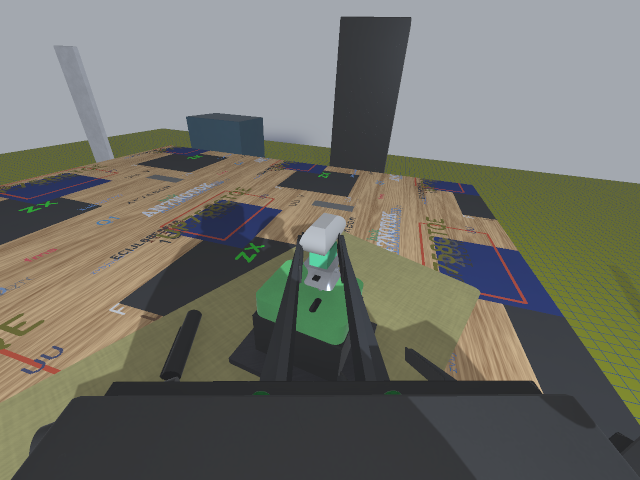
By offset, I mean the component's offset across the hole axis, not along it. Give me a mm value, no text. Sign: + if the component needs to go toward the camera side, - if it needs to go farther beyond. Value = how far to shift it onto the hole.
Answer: 8

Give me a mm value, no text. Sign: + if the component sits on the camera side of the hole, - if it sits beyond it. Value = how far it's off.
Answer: -8

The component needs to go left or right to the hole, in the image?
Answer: Left

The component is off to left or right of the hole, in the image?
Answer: Right

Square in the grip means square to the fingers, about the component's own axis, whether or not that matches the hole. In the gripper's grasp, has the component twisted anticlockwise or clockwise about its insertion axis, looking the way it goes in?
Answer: Clockwise

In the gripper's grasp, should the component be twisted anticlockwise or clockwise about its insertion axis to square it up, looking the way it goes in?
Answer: Anticlockwise

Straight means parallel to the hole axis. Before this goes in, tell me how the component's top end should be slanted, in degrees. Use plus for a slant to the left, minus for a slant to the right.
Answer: -2°

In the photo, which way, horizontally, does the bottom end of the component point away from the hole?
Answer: Right
